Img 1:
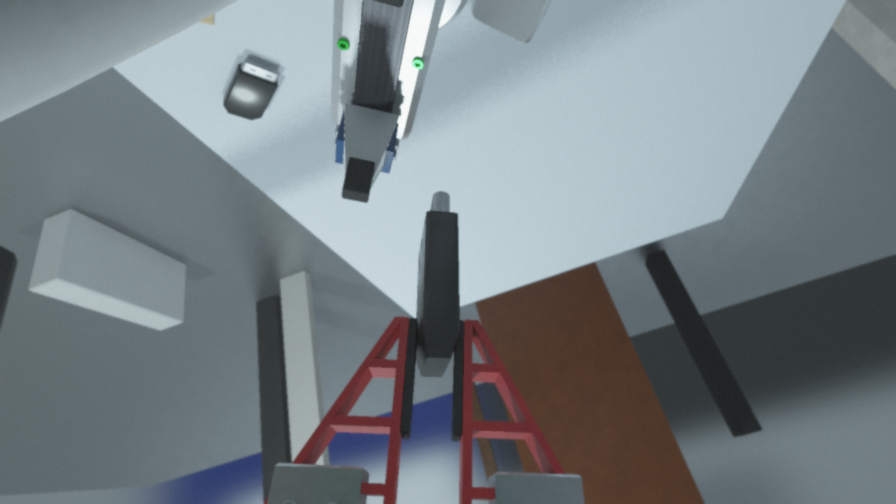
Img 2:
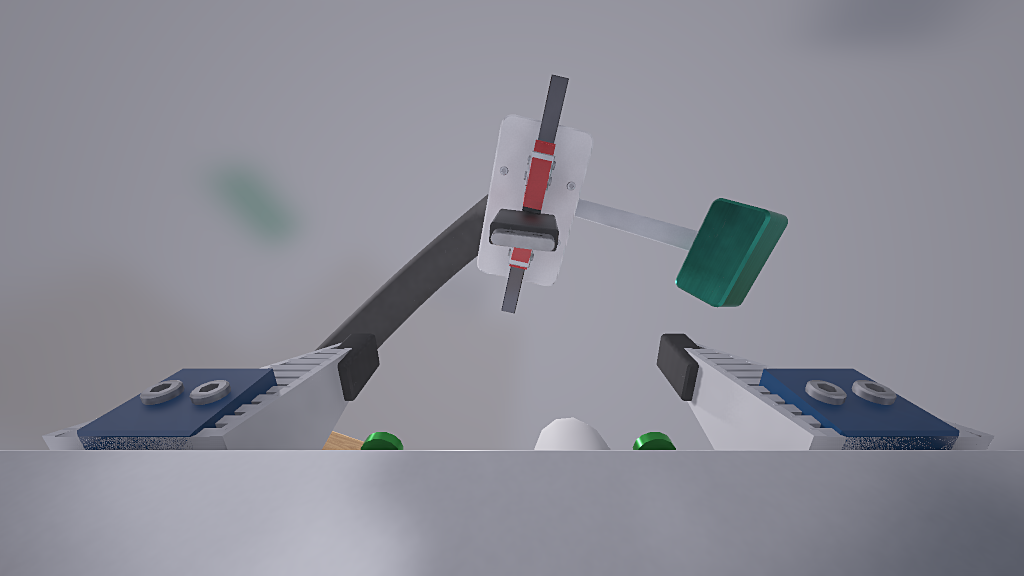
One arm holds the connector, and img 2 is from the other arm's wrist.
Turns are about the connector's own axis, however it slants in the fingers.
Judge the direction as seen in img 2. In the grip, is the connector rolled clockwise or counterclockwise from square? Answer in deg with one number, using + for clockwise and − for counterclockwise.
-6
